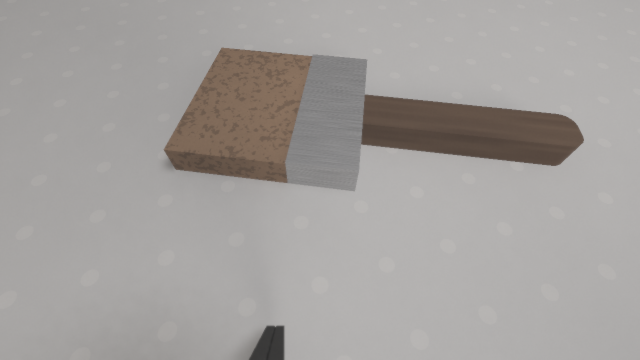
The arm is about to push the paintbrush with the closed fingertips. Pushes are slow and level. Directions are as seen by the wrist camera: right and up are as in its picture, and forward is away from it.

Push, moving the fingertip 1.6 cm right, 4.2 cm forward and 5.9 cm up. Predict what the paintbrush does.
It slides along with almost no turn.

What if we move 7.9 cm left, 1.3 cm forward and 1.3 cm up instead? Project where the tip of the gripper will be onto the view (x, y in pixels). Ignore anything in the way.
[25, 275]
